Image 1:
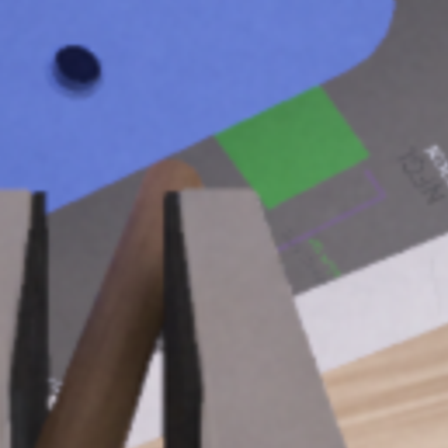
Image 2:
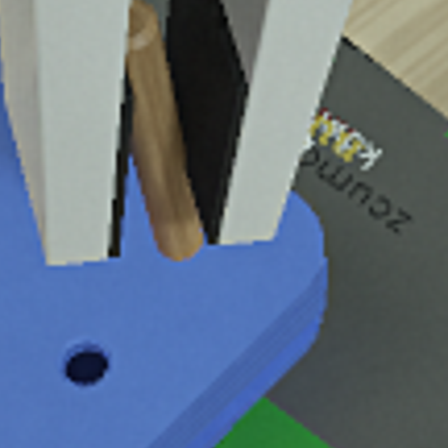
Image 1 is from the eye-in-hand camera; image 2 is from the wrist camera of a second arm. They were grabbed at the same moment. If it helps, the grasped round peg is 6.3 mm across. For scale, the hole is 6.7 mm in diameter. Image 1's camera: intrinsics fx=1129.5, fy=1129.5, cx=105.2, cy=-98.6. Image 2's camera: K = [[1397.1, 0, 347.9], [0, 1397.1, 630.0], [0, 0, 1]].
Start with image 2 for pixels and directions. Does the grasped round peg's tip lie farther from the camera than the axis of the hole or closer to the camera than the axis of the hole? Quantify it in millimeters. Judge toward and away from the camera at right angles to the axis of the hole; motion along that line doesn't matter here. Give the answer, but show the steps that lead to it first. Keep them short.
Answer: Image 2: leading end at (179, 242), hole at (84, 361)
Image 1: leading end at (174, 182), hole at (74, 70)
Let g be the gap along the axis, d the offset away from image 2's camera, and s the offset to the right in image 2
s ≈ 16.7 mm
In image 2 it looks 10.9 mm out along the axis: 0.44 g + 0.89 d - 0.08 s = 10.9
In image 1 it looks 5.4 mm out along the axis: 0.48 g - 0.8 d - 0.37 s = 5.4
Solving: g = 25.8 mm, d = 1.0 mm
So: Farther, 1.0 mm

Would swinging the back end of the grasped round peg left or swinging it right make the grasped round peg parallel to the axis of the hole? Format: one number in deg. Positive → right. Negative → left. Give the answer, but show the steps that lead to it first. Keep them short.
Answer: Leading end at (179, 242)
30 mm back along its center line: (146, 102)
If it were straight, that would be at (157, 102)
The difference has a component of 11.3 px left
At about 9.13 px/mm, that's 11.3 / 9.13 = 1.2 mm
Its back end leans asin(1.2 / 30) = 2° that way, so its leading end points right
So: 2

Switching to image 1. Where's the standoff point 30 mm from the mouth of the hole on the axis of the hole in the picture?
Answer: (11, 193)

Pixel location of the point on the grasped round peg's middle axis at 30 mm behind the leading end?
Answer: (108, 370)

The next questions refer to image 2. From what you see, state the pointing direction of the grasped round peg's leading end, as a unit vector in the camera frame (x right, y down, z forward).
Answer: [0.01, 0.24, 0.97]

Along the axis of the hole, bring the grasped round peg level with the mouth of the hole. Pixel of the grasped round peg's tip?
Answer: (193, 331)

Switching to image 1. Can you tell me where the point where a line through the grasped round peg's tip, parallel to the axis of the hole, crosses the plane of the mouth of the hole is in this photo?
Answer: (202, 76)

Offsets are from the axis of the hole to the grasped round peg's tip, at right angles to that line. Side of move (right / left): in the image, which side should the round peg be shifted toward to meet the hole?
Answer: Left

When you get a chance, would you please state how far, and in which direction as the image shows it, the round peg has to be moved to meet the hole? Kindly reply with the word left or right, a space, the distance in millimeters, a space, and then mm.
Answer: left 15.5 mm
